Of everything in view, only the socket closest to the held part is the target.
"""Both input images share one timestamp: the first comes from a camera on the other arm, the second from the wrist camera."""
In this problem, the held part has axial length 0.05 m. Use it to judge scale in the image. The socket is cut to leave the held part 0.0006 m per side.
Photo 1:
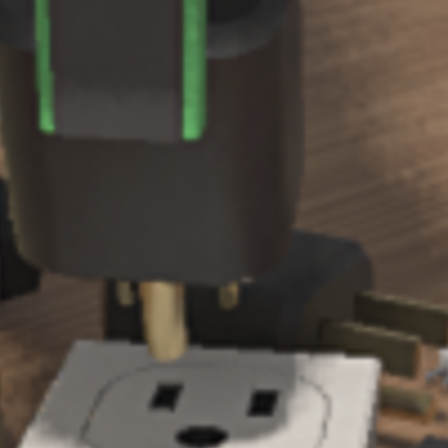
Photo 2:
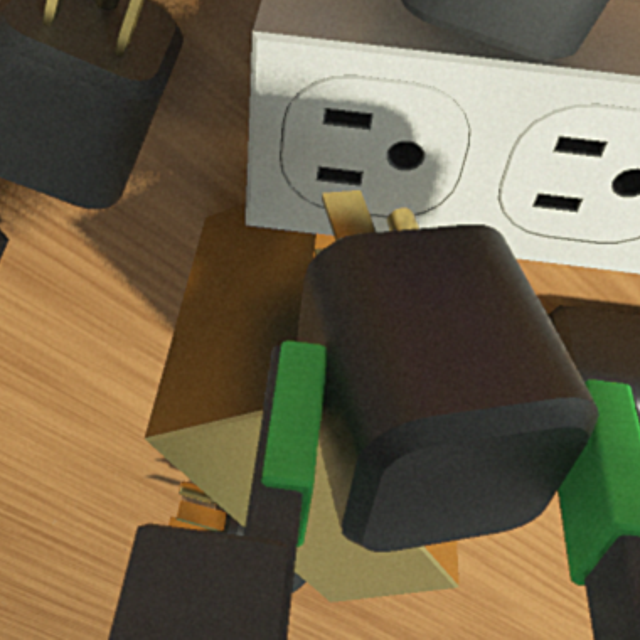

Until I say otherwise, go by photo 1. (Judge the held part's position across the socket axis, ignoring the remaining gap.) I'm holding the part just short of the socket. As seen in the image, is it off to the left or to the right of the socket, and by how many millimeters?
To the left, 4.2 mm

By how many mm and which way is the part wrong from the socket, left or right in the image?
4.2 mm left

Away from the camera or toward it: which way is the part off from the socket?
away

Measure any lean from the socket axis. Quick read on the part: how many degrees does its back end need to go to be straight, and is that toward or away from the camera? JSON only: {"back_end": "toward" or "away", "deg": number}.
{"back_end": "away", "deg": 17}

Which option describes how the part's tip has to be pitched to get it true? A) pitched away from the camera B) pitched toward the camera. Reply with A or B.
B

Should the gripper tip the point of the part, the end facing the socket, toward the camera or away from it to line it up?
Toward the camera

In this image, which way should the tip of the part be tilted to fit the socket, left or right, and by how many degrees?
Left, 3 degrees

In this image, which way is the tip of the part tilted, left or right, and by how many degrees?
Right, 3 degrees

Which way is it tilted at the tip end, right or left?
right
